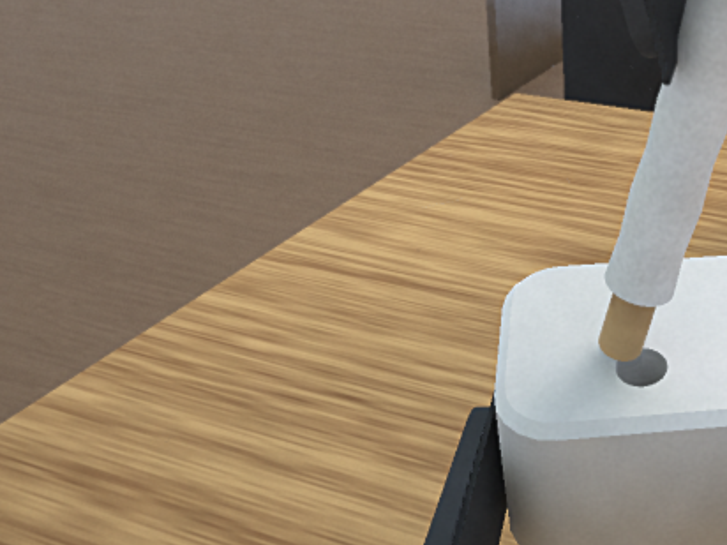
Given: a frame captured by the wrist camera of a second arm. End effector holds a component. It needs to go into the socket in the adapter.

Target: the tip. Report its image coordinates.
(619, 346)

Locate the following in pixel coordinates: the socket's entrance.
(641, 367)

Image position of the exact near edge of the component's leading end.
(620, 361)

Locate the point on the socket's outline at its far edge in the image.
(640, 348)

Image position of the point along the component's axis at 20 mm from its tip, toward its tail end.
(660, 218)

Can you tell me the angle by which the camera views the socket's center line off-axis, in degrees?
45

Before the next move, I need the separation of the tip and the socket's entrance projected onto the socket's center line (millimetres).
1.2

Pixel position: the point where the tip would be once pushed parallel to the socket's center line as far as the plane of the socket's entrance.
(619, 353)

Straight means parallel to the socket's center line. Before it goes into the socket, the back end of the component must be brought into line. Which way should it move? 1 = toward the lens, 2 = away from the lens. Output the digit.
1

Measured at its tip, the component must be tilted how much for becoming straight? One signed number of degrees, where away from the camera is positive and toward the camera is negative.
+5°

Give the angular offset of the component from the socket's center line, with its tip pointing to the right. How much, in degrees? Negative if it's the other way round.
-16

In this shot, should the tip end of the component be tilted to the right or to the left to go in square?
It should be tilted to the right.

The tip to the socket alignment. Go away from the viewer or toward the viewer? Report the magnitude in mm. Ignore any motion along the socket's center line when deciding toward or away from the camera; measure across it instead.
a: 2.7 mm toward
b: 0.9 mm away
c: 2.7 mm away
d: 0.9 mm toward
a

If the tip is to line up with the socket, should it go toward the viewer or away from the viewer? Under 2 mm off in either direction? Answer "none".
Toward

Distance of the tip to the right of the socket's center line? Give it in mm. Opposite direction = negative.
-2.8

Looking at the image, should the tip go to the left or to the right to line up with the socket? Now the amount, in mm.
2.8 mm right
